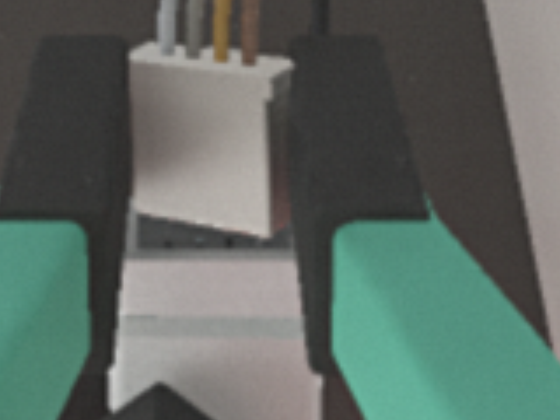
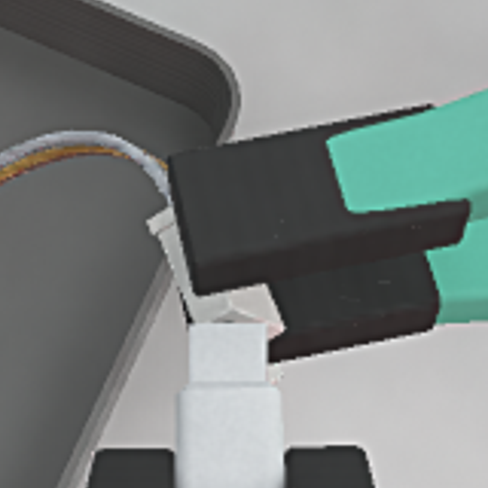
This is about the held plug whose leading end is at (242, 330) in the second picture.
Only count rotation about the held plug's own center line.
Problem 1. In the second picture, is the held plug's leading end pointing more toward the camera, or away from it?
Toward
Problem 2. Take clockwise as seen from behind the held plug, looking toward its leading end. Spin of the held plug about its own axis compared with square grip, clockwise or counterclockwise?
Clockwise
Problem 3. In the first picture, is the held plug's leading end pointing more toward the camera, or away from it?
Away
